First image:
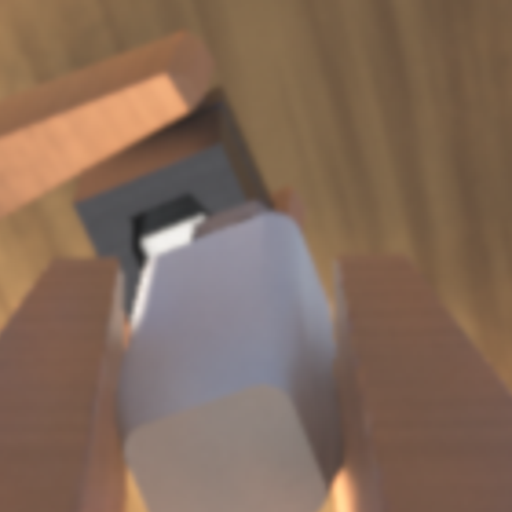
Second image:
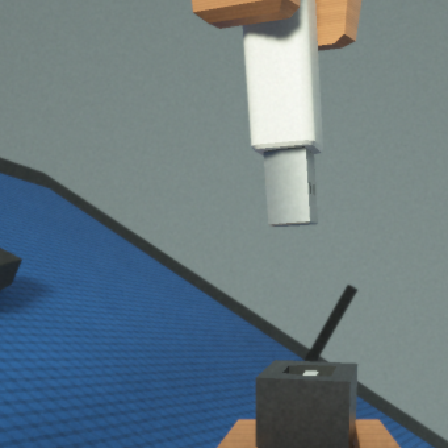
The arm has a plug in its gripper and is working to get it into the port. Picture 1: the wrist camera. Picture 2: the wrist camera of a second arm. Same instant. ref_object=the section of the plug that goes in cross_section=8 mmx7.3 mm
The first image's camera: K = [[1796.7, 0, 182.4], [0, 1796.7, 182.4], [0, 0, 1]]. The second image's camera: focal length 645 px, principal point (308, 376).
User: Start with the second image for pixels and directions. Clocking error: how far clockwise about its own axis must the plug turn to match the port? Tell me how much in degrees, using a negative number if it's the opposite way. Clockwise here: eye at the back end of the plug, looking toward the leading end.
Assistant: -2
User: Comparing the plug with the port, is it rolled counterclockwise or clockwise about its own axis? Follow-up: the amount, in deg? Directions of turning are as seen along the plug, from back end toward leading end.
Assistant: Clockwise, 2°
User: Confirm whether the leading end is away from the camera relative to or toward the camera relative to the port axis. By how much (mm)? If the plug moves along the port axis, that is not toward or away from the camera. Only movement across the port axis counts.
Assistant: Away, 9.1 mm
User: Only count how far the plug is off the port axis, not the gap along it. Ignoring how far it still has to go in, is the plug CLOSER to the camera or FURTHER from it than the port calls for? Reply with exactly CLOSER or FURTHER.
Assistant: FURTHER
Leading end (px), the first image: (241, 250)
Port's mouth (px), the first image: (176, 241)
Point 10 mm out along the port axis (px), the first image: (173, 278)
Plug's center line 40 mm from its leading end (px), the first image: (228, 430)
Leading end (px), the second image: (293, 225)
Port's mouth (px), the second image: (309, 370)
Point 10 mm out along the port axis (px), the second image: (310, 309)
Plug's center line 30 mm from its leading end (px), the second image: (281, 34)
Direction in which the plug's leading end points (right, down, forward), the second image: [0.06, 0.98, 0.19]
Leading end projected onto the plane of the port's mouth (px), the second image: (291, 359)
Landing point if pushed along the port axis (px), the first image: (240, 167)
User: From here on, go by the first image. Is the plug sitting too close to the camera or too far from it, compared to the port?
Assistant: Too close
